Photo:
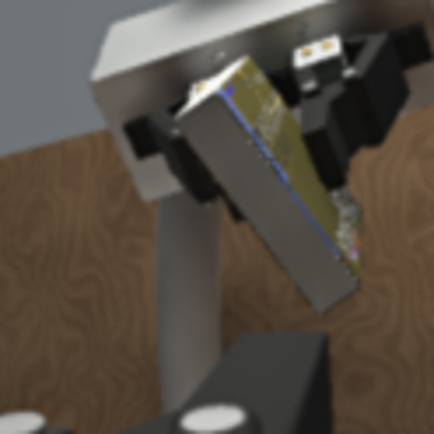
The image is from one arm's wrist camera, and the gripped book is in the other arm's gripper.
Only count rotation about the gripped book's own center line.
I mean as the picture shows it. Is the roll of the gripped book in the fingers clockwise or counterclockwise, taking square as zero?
counterclockwise

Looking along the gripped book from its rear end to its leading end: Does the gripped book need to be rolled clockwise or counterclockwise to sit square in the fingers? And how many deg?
16.8° counterclockwise

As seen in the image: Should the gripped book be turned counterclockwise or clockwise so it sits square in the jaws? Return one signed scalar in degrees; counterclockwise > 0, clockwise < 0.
-16.8
